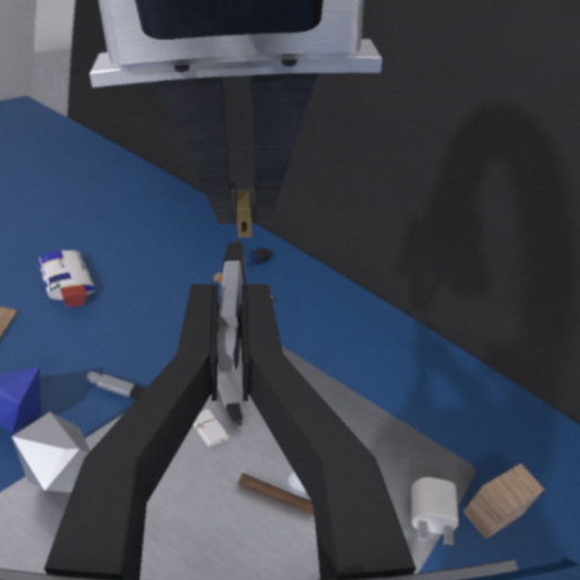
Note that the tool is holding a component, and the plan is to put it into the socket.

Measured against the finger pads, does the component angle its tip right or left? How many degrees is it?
3° right
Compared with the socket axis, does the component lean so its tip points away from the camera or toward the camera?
away
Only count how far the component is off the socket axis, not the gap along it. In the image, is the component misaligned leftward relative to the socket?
Yes
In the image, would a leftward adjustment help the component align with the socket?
No
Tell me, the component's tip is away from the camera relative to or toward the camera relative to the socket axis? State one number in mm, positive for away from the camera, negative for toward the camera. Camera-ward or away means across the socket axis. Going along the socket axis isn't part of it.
-3.0
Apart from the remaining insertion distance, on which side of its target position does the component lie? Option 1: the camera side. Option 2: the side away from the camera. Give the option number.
1
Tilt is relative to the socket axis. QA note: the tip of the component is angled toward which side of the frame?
Right
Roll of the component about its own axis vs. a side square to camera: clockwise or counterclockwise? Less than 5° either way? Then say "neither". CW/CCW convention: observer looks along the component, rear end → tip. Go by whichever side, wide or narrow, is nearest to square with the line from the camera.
counterclockwise
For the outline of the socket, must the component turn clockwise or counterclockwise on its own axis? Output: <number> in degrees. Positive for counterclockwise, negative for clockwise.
-3
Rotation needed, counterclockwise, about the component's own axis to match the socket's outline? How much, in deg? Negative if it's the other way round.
-3
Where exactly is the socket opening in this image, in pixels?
[244, 227]
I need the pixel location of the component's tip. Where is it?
[237, 244]
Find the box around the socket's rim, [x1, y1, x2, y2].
[241, 221, 247, 233]
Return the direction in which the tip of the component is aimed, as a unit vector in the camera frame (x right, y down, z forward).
[0.05, -0.54, 0.84]
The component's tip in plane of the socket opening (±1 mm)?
no
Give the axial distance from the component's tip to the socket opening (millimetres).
16.7
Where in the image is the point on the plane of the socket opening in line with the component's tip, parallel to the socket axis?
[237, 220]
